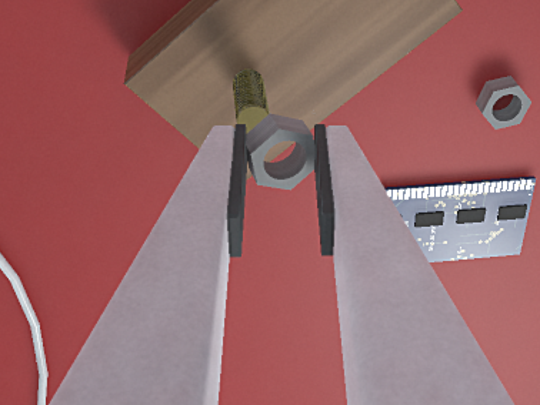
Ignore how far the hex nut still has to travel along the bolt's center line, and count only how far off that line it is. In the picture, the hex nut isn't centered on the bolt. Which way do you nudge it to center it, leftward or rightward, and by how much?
Leftward, 3.9 mm

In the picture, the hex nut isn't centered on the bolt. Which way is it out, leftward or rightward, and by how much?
Rightward, 3.9 mm

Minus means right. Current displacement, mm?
-3.9 mm

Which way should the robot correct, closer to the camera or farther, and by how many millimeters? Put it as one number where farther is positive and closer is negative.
+5.1 mm

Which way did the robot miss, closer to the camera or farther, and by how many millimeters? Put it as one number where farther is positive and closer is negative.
-5.1 mm

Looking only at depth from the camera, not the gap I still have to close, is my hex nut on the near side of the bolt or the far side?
It's on the near side.

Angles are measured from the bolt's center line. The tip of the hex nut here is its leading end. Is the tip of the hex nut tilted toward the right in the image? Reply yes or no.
no

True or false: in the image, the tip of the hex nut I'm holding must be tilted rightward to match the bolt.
True

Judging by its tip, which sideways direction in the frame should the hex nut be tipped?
Right
